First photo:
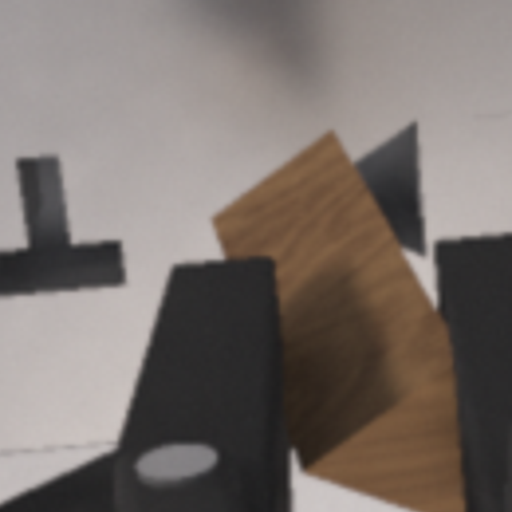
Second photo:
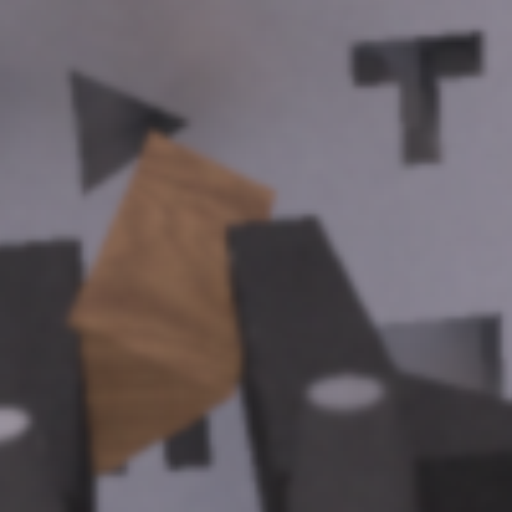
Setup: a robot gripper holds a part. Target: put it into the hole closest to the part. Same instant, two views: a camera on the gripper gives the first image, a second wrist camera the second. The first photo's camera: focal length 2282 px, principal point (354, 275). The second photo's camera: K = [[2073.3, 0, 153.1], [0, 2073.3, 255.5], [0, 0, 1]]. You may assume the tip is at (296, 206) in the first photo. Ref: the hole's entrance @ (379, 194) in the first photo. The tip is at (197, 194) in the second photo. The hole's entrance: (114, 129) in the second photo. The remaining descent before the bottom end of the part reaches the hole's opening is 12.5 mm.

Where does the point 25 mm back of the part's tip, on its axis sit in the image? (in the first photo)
(345, 309)
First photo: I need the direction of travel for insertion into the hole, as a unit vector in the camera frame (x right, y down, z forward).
[-0.03, -0.35, 0.94]
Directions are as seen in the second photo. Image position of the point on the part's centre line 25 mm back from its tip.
(169, 279)
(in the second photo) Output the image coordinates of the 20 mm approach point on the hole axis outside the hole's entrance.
(116, 188)
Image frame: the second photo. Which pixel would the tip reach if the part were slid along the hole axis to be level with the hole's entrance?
(191, 158)
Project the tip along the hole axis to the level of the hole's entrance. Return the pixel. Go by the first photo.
(295, 163)
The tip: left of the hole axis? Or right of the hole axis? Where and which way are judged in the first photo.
Left
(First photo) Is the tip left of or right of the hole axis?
Left
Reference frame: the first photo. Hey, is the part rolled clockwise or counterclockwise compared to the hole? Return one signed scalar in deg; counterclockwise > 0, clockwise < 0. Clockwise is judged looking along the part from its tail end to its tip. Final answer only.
0
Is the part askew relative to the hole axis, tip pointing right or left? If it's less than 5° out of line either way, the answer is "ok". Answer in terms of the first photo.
Left
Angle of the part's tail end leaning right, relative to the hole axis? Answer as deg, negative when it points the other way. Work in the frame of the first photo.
8
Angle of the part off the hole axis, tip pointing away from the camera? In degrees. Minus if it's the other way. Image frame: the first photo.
-1
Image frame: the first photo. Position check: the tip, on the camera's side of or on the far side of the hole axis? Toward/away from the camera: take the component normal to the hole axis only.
Camera's side
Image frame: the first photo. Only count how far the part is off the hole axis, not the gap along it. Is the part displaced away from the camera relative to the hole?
No
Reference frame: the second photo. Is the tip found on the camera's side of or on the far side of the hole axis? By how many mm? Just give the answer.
4 mm to the far side
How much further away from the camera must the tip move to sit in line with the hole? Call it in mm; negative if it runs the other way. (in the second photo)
-4
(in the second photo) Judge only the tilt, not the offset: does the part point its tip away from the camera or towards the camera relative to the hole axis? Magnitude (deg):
1° away
